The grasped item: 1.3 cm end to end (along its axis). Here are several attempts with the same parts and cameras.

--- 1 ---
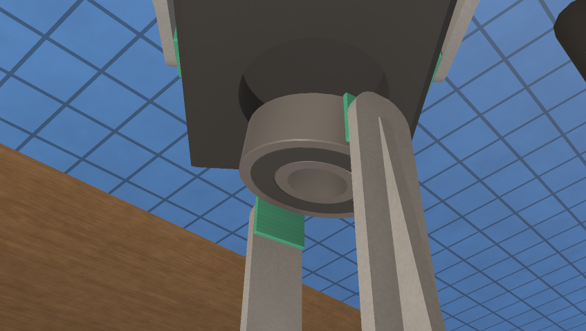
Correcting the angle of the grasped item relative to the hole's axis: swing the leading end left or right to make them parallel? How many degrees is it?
8° left
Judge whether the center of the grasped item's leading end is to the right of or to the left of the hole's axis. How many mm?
2.6 mm right
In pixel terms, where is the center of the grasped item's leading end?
[323, 140]
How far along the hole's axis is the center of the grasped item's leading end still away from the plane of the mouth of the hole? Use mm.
13.1 mm

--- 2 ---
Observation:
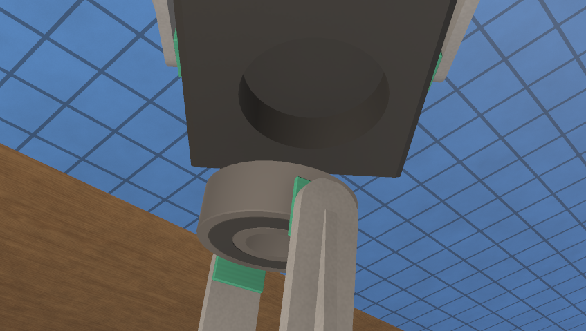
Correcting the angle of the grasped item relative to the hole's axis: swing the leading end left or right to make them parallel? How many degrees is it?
5° left
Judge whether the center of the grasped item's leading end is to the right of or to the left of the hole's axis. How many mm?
8.4 mm left
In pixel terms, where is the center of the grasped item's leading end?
[281, 199]
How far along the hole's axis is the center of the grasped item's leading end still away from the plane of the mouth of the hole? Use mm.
24.7 mm

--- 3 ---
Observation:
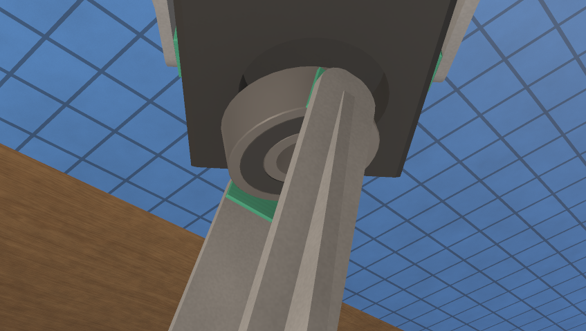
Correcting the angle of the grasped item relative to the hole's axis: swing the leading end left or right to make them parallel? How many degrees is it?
13° right
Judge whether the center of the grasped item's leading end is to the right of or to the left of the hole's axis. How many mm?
5.2 mm left
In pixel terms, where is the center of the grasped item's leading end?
[294, 120]
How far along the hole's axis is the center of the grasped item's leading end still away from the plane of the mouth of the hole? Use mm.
4.9 mm

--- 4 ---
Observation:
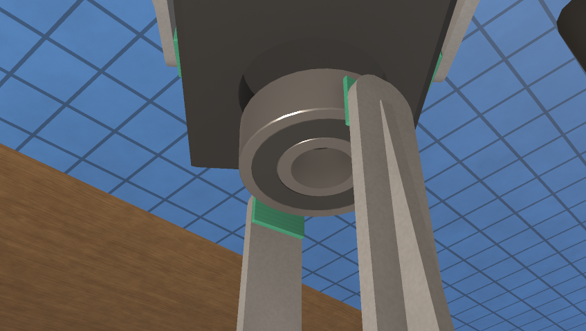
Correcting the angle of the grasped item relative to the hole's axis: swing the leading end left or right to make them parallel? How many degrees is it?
3° right
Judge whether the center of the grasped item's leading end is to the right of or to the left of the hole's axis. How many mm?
1.4 mm right
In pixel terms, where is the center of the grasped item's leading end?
[319, 129]
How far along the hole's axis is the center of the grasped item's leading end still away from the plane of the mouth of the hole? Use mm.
14.0 mm

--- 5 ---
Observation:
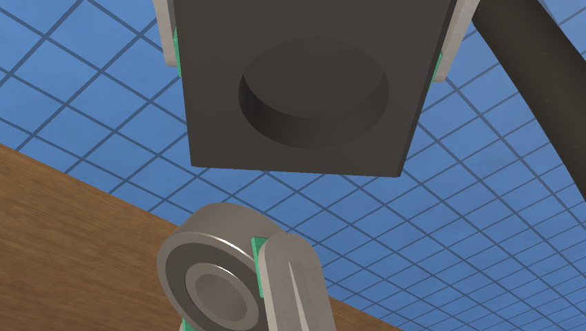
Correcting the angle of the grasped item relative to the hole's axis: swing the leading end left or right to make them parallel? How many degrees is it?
27° left
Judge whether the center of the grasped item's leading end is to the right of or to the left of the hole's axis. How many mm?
16.4 mm left
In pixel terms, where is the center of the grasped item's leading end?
[247, 265]
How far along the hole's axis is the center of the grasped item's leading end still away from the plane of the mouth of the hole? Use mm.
37.5 mm

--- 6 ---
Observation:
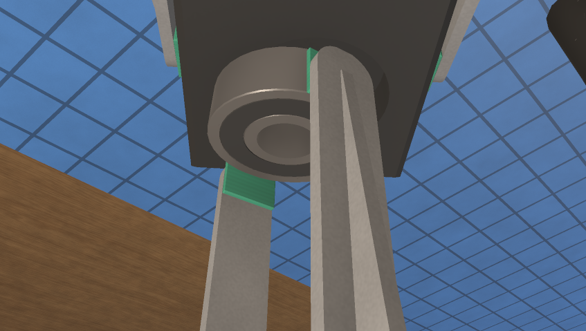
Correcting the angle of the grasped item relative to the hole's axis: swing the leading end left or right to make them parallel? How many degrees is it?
3° left
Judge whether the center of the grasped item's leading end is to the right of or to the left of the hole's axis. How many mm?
6.3 mm left
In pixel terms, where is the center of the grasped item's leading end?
[290, 100]
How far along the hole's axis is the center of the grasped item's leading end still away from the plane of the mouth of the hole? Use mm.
4.6 mm

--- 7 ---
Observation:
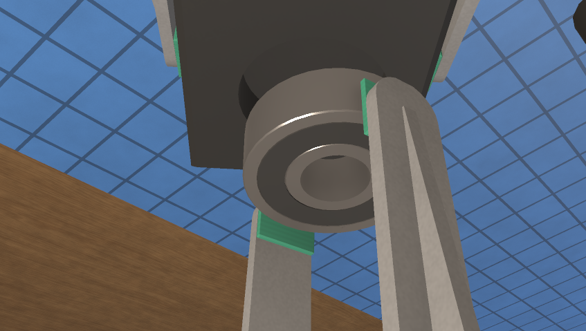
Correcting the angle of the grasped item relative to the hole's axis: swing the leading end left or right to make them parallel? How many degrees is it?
2° right
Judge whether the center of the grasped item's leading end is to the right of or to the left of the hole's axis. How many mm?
4.3 mm right
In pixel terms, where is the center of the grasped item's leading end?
[331, 136]
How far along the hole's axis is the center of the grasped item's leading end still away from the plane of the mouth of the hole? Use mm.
24.6 mm

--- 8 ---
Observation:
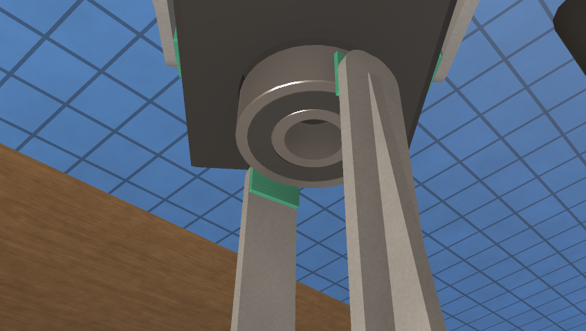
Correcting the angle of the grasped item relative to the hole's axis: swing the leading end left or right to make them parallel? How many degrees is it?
0°
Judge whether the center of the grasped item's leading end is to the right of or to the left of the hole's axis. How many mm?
0.0 mm
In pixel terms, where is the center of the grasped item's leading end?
[313, 104]
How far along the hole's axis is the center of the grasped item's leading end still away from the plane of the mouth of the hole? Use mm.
2.4 mm
